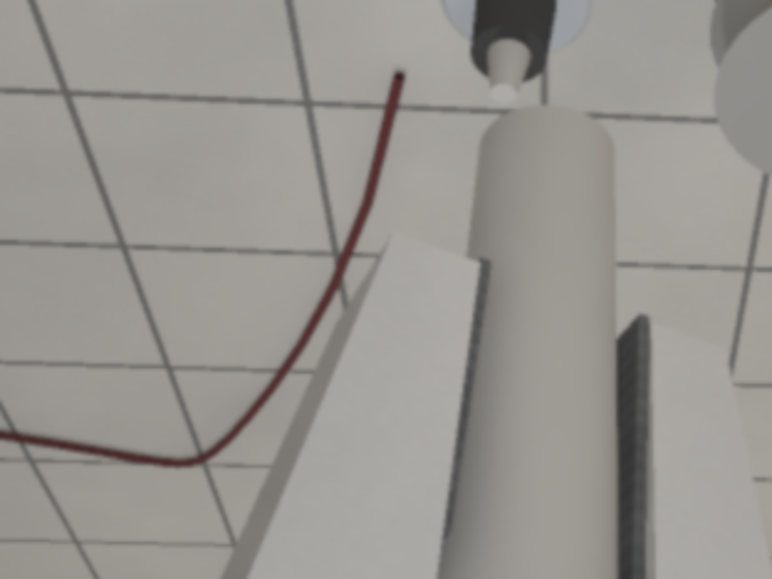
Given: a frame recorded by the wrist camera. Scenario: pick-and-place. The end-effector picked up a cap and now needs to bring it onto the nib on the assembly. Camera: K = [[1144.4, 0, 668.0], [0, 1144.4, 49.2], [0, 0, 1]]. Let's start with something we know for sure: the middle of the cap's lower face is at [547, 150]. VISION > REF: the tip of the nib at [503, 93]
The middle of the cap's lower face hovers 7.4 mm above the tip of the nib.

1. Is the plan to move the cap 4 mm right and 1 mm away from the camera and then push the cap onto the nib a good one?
No. That move goes the wrong way. Shift the cap 4 mm left and 1 mm away from the camera. Then guide it straight on.
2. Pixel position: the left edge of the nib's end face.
[490, 92]
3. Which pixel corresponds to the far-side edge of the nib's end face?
[502, 103]
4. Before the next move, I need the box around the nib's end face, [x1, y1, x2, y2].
[490, 84, 516, 103]
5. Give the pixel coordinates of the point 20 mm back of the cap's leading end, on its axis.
[535, 360]
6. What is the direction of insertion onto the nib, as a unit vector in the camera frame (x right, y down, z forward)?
[-0.01, -0.65, 0.76]
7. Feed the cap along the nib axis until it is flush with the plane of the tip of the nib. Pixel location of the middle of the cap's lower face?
[553, 89]
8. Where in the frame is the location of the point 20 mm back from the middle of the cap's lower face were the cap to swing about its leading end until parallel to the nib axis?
[527, 358]
